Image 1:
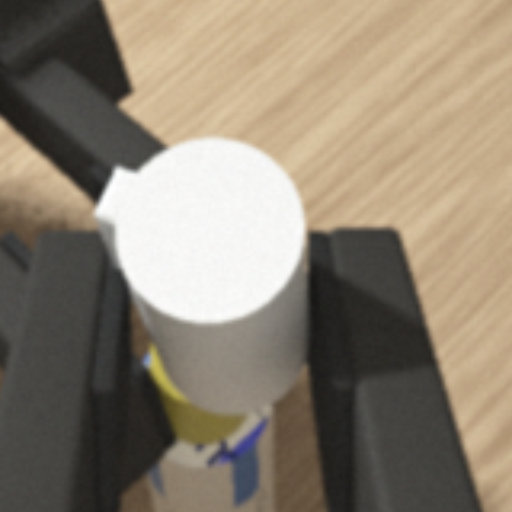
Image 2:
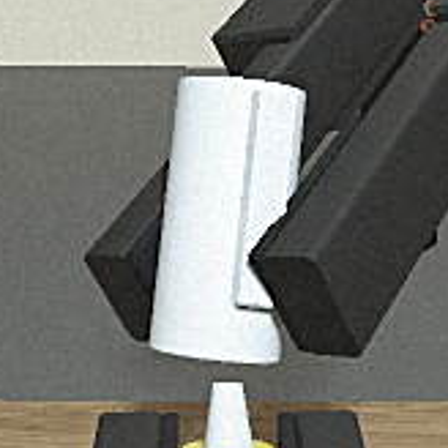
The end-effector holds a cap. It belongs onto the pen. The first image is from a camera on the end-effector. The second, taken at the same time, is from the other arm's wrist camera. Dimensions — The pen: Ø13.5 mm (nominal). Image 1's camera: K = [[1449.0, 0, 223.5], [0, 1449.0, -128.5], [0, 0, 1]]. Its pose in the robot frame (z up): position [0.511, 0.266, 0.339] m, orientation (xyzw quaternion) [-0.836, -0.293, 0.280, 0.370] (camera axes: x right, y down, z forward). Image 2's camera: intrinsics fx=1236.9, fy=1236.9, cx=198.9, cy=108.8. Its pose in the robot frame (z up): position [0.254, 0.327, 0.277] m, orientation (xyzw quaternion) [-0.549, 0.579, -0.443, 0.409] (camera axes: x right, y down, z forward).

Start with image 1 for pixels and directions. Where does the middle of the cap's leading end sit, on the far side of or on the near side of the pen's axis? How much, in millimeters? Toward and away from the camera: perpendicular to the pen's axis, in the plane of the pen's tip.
Near side, 3.0 mm

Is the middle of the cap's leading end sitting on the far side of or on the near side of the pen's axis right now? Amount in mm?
Near side, 3.0 mm

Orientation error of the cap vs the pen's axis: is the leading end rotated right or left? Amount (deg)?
Right, 3°

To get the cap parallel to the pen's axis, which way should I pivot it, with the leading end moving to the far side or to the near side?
Near side
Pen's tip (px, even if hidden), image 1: [194, 326]
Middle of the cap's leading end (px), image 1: [233, 335]
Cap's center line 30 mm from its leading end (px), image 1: [215, 253]
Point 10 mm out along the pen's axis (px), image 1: [190, 290]
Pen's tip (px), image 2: [227, 385]
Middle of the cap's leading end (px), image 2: [213, 355]
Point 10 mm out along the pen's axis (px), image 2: [226, 310]
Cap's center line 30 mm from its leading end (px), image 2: [236, 141]
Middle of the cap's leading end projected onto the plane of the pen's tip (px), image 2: [213, 378]
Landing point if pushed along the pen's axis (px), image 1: [233, 346]
